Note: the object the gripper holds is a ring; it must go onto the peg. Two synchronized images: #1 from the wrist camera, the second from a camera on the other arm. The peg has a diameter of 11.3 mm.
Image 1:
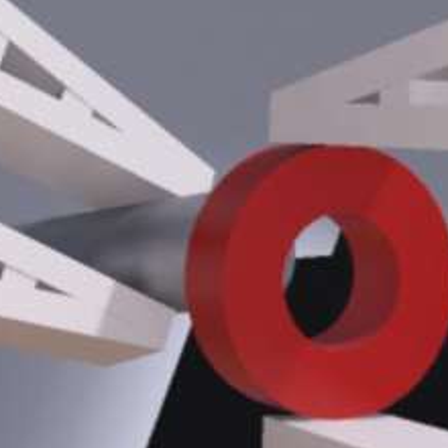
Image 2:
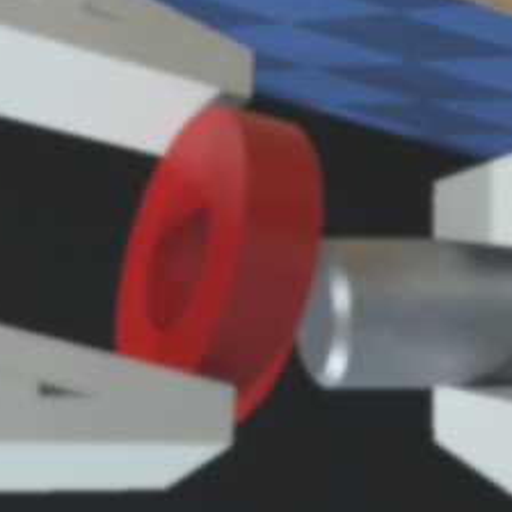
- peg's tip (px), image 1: (258, 245)
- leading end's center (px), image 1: (298, 274)
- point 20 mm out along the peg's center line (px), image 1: (443, 221)
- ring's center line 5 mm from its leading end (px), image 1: (334, 280)
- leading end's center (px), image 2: (249, 274)
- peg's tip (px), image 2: (313, 313)
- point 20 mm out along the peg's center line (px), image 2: (52, 313)
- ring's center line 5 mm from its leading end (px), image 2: (188, 259)
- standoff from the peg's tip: 5 mm
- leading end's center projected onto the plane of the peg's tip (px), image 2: (308, 274)
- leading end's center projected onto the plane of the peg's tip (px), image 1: (260, 278)

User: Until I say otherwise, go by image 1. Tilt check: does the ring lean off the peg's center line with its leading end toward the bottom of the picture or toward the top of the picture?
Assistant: up

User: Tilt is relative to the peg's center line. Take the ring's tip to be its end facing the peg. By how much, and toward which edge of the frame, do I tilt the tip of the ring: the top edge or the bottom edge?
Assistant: 10° toward the bottom edge

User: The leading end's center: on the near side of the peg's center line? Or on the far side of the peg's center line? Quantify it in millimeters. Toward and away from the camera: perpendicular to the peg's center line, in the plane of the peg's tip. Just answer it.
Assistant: 0 mm

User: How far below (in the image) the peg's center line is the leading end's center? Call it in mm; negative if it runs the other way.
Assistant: 3

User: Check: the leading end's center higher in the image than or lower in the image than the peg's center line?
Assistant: lower

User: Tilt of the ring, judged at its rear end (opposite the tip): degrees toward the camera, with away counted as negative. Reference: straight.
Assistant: 12°

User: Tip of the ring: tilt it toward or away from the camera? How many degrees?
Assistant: Toward, 12°
